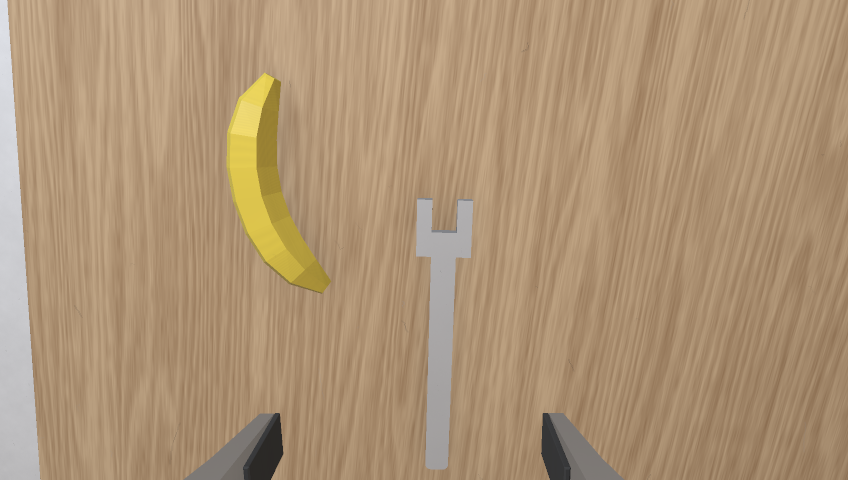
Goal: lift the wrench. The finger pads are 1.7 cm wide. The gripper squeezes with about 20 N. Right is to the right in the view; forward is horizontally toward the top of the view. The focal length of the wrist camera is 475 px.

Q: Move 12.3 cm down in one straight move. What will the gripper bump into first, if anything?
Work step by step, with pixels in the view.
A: Path of the gripper's tip: (410, 433) to (421, 312)
Height above the table: 15.0 cm to 2.7 cm
Nothing is in the way.
Answer: Nothing
